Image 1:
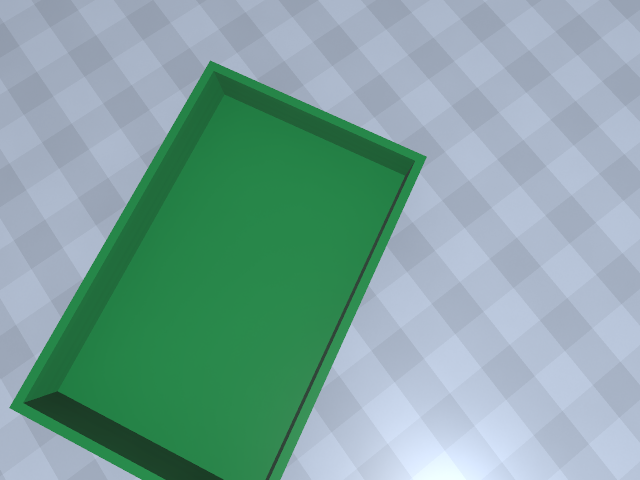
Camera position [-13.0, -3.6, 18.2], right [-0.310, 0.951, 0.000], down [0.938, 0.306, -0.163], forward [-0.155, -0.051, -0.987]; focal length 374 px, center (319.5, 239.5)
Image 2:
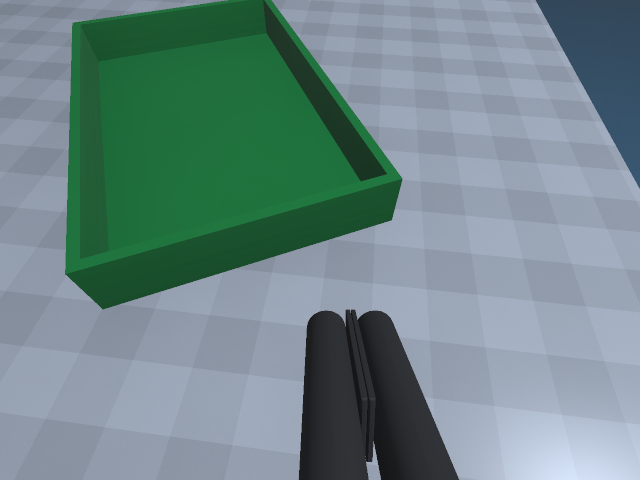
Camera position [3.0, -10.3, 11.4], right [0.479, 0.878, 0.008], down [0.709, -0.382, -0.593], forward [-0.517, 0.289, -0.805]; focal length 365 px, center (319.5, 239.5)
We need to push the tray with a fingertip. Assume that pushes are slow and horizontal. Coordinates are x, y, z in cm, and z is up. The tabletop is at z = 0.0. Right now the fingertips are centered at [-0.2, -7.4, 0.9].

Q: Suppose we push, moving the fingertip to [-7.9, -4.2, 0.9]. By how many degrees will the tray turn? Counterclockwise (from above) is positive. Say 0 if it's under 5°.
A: 13

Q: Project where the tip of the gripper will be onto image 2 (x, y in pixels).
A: [320, 151]

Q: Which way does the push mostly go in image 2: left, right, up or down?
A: up

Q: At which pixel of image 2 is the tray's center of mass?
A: [211, 116]

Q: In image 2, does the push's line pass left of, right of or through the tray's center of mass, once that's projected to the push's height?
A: Right of it
